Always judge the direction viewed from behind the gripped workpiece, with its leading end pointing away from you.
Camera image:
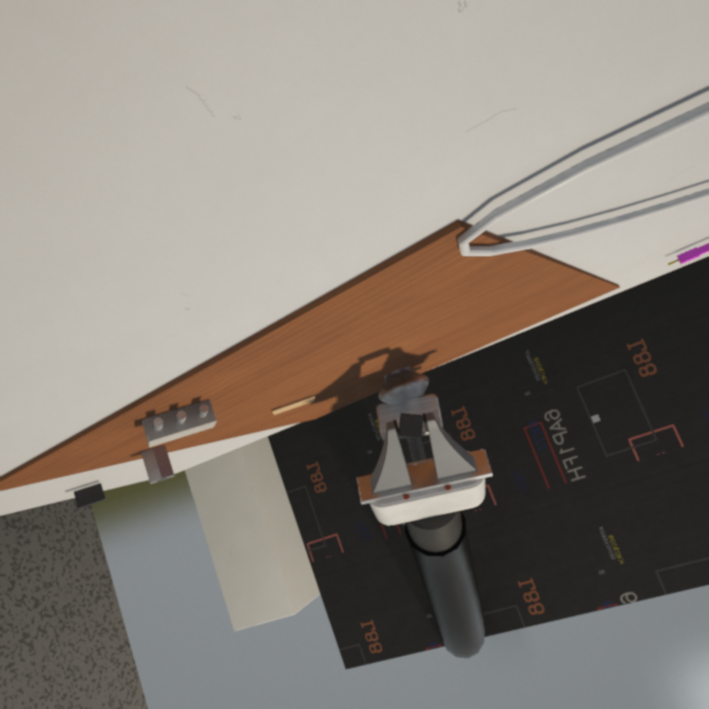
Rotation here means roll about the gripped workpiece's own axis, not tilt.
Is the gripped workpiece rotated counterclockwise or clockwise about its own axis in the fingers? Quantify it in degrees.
Counterclockwise, 18.7 degrees
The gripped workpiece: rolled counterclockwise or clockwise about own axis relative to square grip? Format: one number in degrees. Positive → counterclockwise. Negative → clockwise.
18.7
